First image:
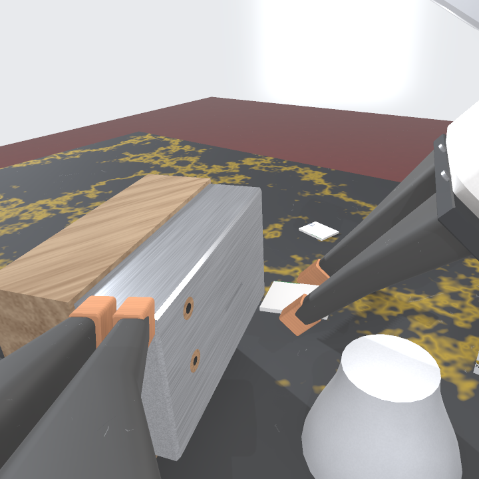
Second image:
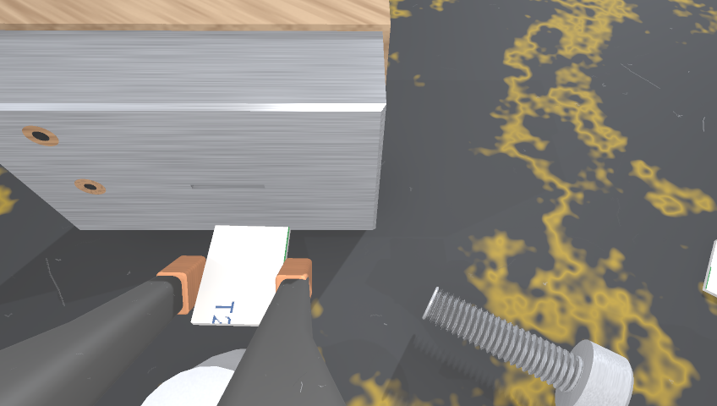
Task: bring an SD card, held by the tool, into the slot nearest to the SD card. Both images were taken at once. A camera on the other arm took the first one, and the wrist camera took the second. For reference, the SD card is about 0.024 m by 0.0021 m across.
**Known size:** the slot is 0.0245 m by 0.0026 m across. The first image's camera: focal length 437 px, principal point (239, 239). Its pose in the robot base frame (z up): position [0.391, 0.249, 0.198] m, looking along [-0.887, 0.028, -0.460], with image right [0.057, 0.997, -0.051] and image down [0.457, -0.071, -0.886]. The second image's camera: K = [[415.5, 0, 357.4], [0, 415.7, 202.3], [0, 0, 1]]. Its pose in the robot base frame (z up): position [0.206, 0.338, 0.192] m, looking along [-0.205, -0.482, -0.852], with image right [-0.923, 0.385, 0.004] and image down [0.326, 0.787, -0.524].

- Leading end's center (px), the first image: (266, 295)
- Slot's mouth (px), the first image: (234, 296)
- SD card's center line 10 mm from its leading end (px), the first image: (286, 297)
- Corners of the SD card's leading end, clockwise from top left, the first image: (273, 280), (274, 284), (259, 310), (259, 307)
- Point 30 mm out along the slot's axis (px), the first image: (295, 306)
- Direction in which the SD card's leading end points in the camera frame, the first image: [-0.93, -0.07, 0.36]
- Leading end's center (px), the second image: (253, 227)
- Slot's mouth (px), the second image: (228, 186)
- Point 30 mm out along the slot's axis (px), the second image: (211, 271)
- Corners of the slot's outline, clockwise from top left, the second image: (190, 184), (263, 184), (265, 189), (192, 189)
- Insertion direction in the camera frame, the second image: [0.00, -0.85, 0.52]
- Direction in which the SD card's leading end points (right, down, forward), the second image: [0.02, -0.82, 0.57]
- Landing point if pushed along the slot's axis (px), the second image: (258, 192)
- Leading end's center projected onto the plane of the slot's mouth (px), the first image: (241, 291)
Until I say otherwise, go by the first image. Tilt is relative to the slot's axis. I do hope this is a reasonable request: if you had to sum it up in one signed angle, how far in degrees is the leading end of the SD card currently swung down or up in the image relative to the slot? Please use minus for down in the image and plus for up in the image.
-2°
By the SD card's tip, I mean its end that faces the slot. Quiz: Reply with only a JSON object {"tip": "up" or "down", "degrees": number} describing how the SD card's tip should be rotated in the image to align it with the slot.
{"tip": "up", "degrees": 2}
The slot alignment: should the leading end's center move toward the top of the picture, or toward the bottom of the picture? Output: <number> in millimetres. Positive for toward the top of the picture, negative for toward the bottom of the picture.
-3.1
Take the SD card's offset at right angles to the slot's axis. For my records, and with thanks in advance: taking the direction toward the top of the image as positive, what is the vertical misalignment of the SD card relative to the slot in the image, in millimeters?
+3.1 mm
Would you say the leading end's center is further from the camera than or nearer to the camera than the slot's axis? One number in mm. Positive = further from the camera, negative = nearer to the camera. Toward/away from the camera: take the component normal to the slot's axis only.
9.6
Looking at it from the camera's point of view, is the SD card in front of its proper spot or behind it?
behind
